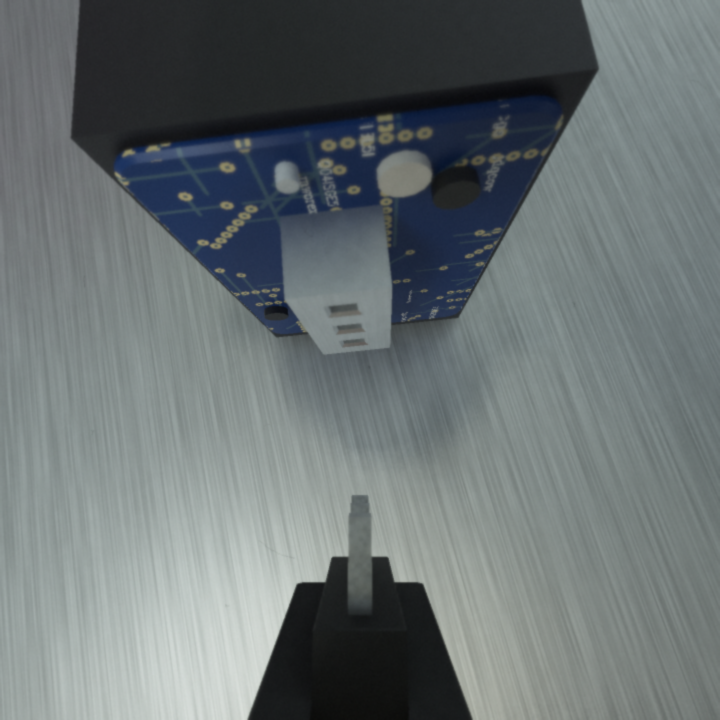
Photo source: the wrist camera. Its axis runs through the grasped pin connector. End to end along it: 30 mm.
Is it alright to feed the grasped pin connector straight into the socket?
No. Swing the grasped pin connector's rear end 5° to the right, pivoting on its leading end. Turn it 4° anticlockwise, as seen from its rear end. Shift the grasped pin connector 1 mm to the right and 1 mm away from the viewer. Then guide it straight in.
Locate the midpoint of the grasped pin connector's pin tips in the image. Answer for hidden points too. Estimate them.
(360,504)
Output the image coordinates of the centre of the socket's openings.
(349,329)
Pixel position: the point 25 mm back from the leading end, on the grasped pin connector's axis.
(360,652)
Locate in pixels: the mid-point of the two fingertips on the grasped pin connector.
(359,590)
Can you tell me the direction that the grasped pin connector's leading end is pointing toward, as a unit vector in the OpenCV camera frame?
[0.00, -0.98, 0.20]
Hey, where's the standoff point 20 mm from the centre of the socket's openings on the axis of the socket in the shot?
(358,424)
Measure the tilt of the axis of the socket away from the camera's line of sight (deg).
74°
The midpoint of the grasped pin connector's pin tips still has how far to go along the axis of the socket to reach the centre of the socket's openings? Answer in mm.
35 mm
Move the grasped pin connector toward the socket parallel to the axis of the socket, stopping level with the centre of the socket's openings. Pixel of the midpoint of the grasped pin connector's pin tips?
(344,327)
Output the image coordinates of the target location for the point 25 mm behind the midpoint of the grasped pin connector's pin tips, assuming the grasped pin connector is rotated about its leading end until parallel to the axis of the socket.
(372,652)
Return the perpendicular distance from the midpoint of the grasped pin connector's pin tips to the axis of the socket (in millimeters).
2 mm
